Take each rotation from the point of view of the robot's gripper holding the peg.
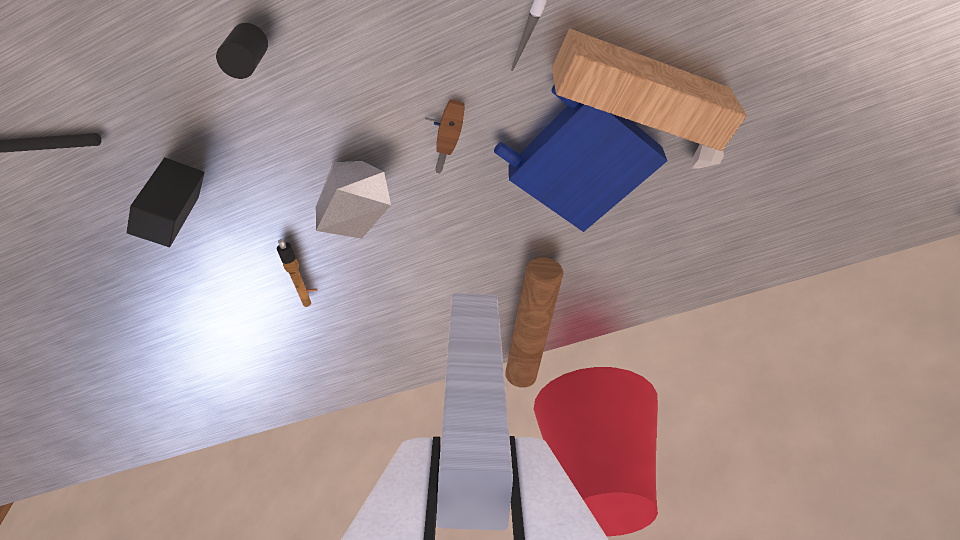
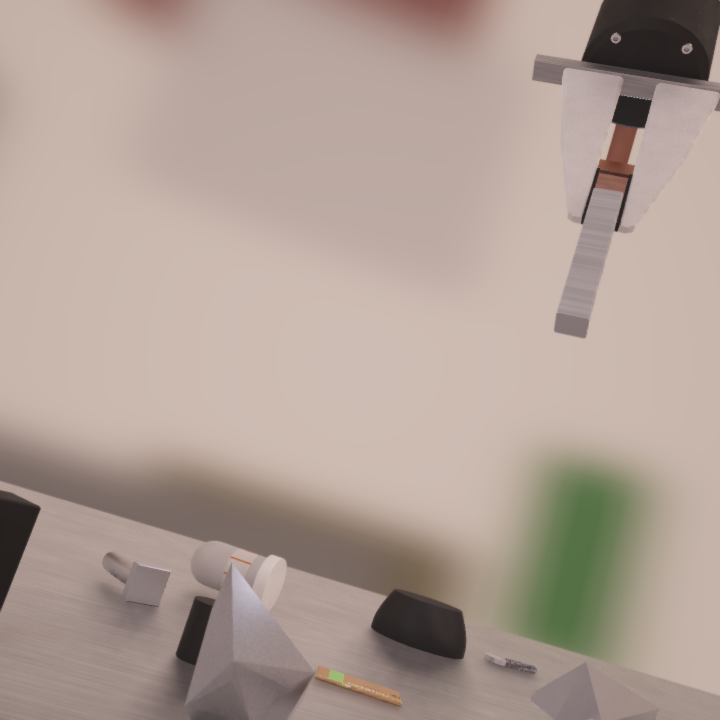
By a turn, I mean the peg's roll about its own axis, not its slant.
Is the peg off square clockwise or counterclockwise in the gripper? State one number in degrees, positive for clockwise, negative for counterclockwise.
3.5
